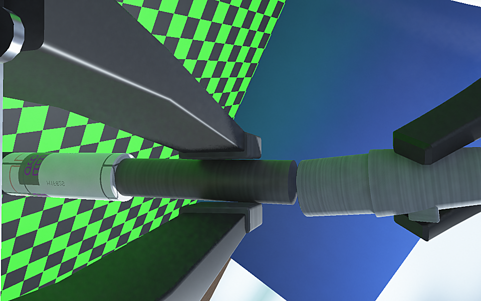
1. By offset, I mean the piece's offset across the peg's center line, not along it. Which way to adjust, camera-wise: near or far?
Near.

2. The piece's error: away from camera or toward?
Away from the camera.

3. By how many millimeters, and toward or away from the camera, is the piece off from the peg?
4.9 mm away from the camera.

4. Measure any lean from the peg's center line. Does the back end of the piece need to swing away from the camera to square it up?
Yes

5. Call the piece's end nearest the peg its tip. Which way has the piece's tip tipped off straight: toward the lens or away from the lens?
Away from the lens, by 4°.

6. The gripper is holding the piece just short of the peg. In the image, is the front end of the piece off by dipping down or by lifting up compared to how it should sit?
down

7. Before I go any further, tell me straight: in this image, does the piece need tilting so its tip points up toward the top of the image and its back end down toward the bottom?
Yes

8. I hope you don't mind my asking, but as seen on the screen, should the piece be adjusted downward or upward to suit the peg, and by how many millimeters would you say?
Upward, 2.0 mm

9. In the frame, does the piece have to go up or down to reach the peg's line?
It has to go up in the frame.
